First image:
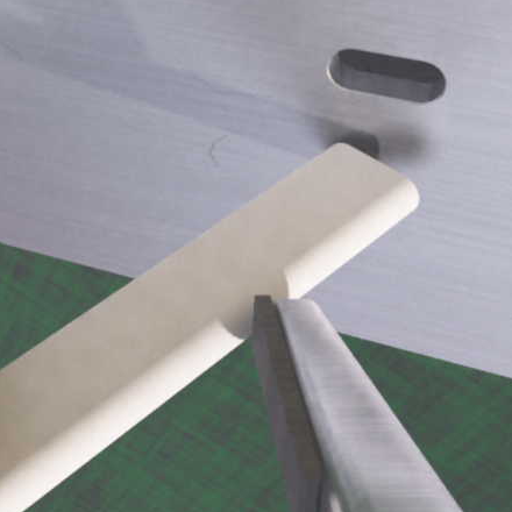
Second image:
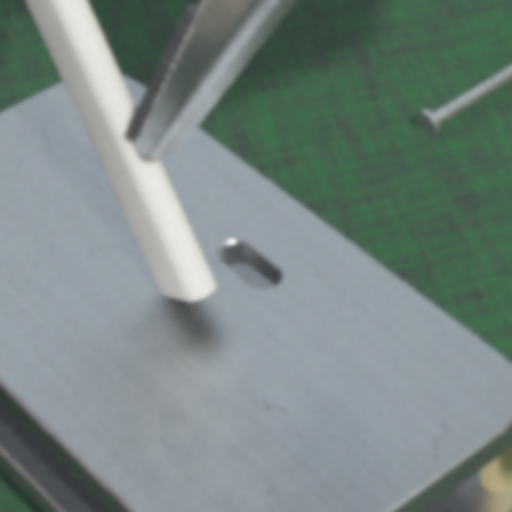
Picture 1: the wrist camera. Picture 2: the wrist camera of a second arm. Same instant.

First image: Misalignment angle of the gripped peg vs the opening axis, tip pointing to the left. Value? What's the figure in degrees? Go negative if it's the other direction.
-25
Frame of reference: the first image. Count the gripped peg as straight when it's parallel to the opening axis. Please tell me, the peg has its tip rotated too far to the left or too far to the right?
Too far to the right.
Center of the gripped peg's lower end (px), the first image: (373, 176)
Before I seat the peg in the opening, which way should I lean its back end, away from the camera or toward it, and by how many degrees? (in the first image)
Toward the camera, by 8 degrees.
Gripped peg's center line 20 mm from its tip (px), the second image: (130, 162)
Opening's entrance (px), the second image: (250, 264)
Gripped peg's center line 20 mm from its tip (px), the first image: (244, 269)
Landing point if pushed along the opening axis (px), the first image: (377, 162)
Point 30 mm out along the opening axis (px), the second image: (230, 96)
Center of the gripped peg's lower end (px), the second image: (188, 289)
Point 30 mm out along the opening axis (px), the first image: (316, 257)
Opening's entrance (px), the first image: (385, 76)
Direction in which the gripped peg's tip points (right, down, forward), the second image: [0.35, 0.91, 0.24]
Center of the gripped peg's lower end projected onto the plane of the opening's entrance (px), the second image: (190, 303)
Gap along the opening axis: 3 mm
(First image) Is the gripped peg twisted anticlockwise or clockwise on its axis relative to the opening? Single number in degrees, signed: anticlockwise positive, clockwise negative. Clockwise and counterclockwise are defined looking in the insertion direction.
0
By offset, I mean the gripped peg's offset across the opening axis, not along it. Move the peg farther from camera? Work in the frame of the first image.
No
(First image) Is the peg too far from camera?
Yes
